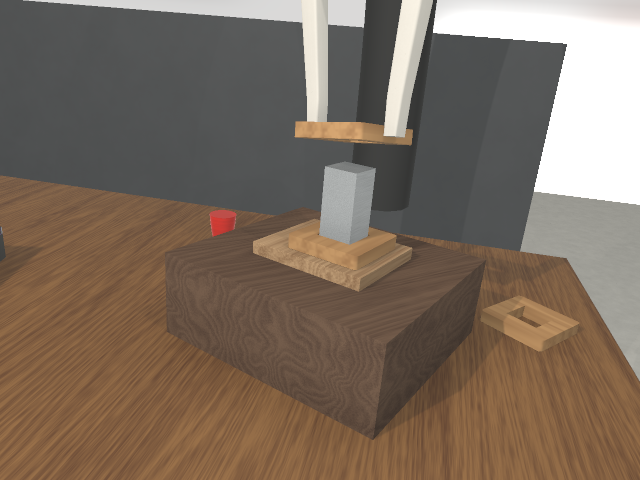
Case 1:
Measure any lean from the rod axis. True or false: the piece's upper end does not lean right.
true
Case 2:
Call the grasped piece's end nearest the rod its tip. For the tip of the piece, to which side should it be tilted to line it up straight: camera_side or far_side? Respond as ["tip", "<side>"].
["tip", "far_side"]
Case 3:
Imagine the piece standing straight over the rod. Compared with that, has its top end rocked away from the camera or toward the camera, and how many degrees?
Away from the camera, 12 degrees.
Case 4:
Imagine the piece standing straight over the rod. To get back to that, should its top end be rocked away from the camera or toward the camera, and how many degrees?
Toward the camera, 12 degrees.
